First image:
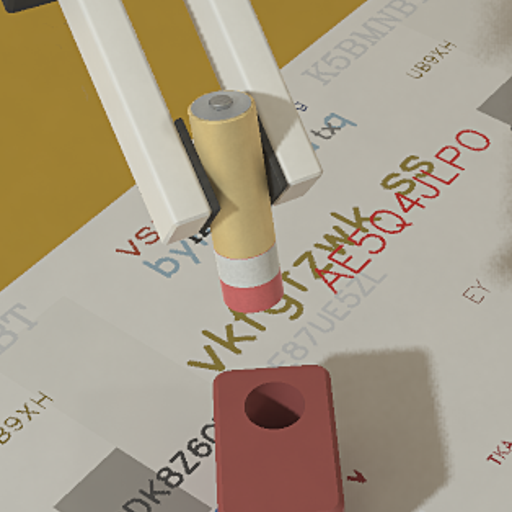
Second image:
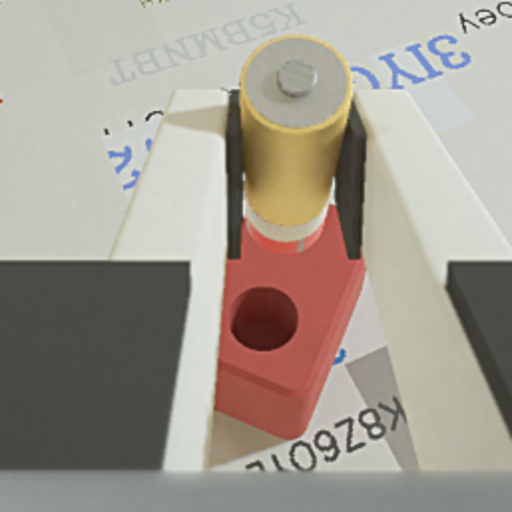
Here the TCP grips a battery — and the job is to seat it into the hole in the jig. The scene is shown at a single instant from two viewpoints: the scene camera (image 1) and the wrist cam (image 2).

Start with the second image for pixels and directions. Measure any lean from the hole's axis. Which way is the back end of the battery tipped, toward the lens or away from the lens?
Toward the lens
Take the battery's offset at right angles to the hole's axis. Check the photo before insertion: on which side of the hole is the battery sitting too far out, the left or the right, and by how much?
The right, 4 mm
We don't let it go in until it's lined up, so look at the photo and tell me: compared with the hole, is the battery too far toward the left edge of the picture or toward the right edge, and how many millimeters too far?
Toward the right edge, 4 mm
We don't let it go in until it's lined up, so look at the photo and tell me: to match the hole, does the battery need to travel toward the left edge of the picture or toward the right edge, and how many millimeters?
Toward the left edge, 4 mm
